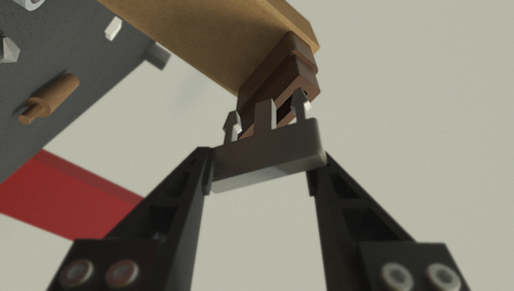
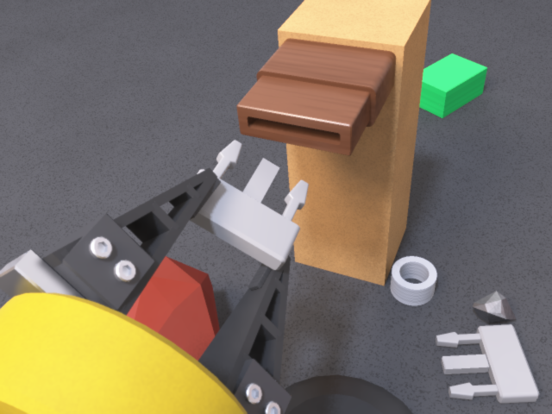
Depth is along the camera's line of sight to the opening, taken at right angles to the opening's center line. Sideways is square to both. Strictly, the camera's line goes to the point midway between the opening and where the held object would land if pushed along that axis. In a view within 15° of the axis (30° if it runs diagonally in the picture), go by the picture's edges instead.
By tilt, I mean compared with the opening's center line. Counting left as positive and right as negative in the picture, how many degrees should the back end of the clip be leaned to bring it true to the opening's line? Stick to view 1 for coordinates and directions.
-1.8°
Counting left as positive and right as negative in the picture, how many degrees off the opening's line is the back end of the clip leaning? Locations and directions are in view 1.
1.8°
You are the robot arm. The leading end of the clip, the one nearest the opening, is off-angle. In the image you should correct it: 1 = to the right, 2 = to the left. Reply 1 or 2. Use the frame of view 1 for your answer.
2
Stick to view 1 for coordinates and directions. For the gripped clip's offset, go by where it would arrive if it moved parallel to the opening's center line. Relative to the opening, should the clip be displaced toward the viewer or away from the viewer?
Away from the viewer
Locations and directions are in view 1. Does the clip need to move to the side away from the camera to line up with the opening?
Yes
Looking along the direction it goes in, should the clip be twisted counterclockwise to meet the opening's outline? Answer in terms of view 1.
Yes.
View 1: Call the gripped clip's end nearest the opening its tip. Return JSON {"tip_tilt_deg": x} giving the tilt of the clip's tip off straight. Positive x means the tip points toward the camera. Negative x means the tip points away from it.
{"tip_tilt_deg": 4.3}
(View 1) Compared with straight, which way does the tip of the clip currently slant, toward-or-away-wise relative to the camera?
Toward the camera
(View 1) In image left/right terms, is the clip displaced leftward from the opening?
Yes
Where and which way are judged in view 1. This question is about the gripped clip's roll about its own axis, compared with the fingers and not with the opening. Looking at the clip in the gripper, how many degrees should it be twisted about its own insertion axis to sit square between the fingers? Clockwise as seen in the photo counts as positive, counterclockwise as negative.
23.1°
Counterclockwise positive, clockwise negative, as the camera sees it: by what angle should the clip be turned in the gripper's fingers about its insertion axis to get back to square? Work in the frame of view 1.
-23.1°
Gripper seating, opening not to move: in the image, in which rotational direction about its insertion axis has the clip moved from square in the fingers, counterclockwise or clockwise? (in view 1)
Counterclockwise
